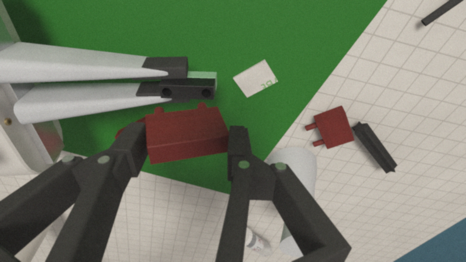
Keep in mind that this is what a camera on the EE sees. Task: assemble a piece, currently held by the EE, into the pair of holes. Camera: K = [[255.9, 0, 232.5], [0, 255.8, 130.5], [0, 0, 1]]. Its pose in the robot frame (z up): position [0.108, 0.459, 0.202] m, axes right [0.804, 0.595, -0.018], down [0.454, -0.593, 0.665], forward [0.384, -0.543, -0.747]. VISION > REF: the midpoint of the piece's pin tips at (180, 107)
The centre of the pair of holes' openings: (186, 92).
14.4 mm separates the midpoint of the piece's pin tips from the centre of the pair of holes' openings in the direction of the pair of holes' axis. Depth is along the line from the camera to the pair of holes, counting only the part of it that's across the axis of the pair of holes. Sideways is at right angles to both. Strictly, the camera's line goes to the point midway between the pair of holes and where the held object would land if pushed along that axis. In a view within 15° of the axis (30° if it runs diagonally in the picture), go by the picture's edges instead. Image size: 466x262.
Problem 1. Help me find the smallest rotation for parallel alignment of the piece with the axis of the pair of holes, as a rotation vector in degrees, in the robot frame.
[9, -16, 2]
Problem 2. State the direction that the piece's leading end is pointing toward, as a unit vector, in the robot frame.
[-0.21, -0.22, -0.95]
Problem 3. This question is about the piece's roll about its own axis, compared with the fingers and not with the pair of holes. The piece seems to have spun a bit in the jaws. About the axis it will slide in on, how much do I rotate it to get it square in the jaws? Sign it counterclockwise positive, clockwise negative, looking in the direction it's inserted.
2°
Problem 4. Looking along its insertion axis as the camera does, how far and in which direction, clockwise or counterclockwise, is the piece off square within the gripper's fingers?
It's 2° clockwise off square in the fingers.
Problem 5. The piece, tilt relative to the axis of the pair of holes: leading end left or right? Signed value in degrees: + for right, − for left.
-18
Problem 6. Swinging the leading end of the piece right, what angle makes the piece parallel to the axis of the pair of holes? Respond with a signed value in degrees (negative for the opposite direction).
18
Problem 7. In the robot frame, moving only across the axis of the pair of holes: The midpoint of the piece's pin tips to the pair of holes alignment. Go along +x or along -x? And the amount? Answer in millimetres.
-x, 1 mm
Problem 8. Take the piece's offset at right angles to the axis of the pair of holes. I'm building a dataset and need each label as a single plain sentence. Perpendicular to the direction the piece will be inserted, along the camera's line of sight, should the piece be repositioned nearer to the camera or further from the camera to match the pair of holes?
It should be repositioned nearer to the camera.
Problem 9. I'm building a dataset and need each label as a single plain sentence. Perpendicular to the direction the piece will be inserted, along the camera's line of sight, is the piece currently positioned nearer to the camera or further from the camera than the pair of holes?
It is positioned further from the camera.
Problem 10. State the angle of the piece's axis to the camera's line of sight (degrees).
33°
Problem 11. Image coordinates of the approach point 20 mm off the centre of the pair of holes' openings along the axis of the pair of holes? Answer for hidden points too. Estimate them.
(180, 108)
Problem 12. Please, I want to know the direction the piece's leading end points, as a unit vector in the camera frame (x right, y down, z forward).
[-0.28, -0.60, 0.75]
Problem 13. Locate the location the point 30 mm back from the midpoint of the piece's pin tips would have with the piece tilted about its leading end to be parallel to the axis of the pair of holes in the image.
(169, 138)
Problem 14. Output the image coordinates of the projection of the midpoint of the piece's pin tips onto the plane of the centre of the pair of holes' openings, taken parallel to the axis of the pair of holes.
(185, 96)
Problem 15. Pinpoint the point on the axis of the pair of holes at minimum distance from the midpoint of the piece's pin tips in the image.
(182, 103)
